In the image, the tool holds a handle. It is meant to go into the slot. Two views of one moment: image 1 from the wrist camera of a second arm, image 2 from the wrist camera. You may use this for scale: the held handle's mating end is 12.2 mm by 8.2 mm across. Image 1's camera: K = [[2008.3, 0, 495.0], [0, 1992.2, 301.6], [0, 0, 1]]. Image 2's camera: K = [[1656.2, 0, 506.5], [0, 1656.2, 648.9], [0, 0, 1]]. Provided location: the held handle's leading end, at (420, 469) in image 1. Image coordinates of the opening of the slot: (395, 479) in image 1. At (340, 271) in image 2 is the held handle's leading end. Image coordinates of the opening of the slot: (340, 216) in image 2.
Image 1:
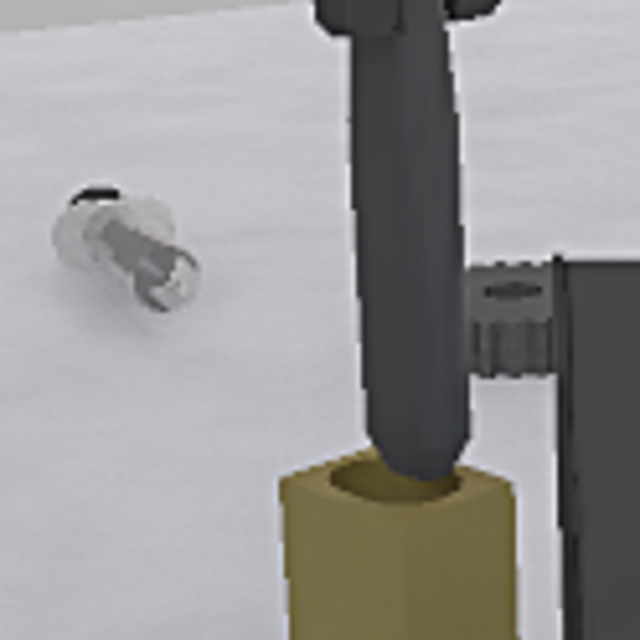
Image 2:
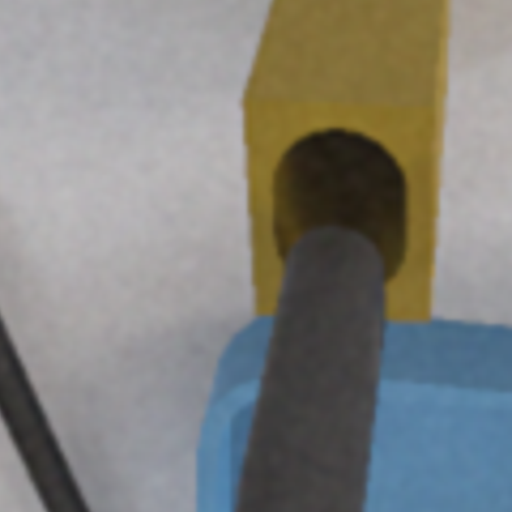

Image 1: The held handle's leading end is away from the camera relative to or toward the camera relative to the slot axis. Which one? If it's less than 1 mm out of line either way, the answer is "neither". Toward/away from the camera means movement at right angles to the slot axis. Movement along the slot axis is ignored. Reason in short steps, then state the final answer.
Image 1: leading end at (420, 469), slot at (395, 479)
Image 2: leading end at (340, 271), slot at (340, 216)
Let g be the gap along the axis, d the offset away from image 1's camera, and s the offset to the right in image 1
s ≈ 2.6 mm
In image 1 it looks 0.9 mm out along the axis: 0.93 g + 0.36 d = 0.9
In image 2 it looks 4.5 mm out along the axis: 0.44 g - 0.77 d + 0.45 s = 4.5
Solving: g = 2.2 mm, d = -3.1 mm
=> Toward
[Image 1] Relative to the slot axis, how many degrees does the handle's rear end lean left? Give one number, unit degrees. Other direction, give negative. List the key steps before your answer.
Leading end at (420, 469)
30 mm back along its center line: (406, 187)
If it were straight, that would be at (406, 187)
The difference has a component of 0.0 px right
At about 10.1 px/mm, that's 0.0 / 10.1 = 0.0 mm
Its rear end leans asin(0.0 / 30) = 0° that way
=> 0
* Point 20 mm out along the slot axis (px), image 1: (385, 297)
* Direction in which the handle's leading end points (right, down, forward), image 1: [0.04, 0.96, 0.27]
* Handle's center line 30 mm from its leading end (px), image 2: (308, 468)
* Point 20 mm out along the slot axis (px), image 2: (320, 334)
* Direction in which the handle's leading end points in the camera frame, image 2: [0.00, -0.65, 0.76]
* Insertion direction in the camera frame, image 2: [0.00, -0.65, 0.76]
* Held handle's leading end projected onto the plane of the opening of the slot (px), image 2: (342, 259)
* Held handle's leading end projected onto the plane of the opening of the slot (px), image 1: (421, 488)
